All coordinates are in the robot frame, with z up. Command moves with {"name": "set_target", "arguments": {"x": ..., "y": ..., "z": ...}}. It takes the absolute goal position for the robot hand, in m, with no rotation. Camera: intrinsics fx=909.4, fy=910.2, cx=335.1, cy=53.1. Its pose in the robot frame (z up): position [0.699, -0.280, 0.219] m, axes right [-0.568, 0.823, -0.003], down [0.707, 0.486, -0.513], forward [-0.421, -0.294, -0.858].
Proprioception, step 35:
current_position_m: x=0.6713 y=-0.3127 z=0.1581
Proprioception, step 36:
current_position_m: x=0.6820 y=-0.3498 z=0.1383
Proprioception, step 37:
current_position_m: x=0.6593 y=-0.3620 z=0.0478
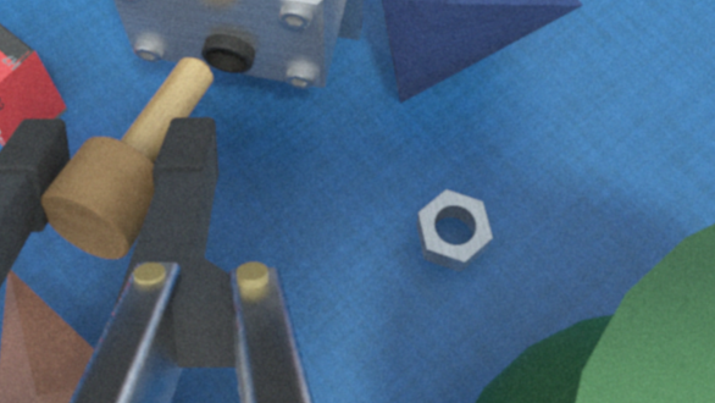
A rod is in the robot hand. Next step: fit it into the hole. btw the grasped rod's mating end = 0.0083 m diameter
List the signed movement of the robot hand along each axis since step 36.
x=-0.0227 y=-0.0122 z=-0.0905
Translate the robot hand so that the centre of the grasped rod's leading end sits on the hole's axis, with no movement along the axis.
{"name": "set_target", "arguments": {"x": 0.6576, "y": -0.3580, "z": 0.0437}}
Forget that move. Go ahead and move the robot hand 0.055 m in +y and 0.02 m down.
{"name": "set_target", "arguments": {"x": 0.6593, "y": -0.3070, "z": 0.0278}}
